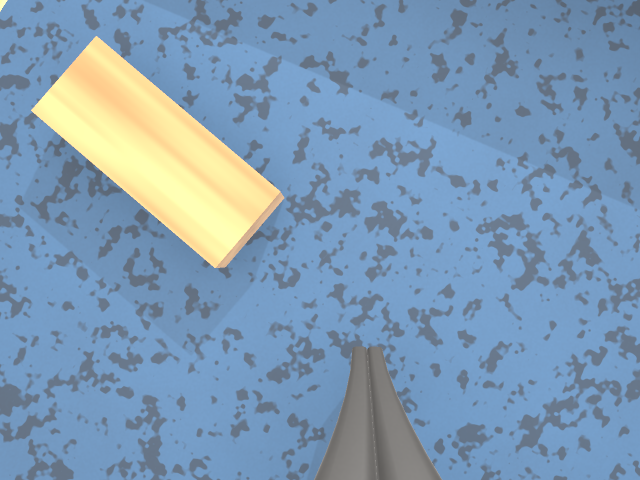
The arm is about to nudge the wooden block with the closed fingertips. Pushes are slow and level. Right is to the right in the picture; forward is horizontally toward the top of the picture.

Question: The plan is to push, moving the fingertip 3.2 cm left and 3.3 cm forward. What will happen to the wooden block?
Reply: It slides along with almost no turn.

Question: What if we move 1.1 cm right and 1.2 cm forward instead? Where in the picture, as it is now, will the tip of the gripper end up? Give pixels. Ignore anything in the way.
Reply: (414, 309)
